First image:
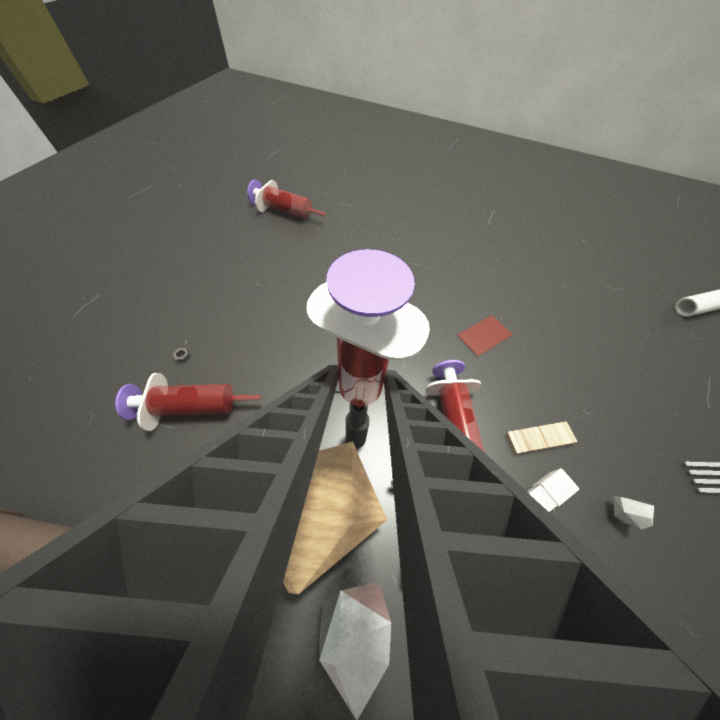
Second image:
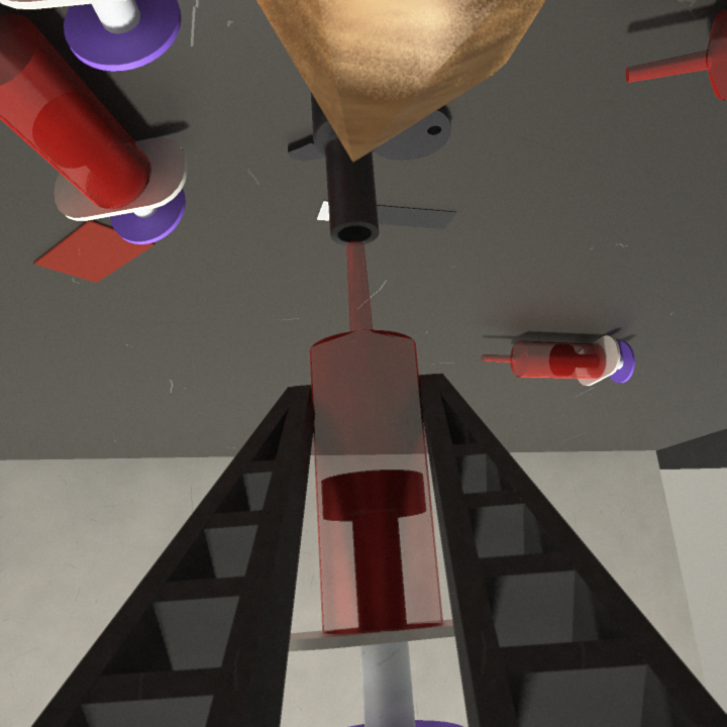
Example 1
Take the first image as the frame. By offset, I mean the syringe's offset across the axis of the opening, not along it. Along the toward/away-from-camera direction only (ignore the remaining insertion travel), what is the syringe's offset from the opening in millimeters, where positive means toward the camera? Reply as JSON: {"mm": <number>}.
{"mm": 0.7}
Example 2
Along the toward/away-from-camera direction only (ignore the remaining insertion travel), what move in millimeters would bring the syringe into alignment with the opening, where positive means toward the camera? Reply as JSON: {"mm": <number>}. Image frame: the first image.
{"mm": -0.7}
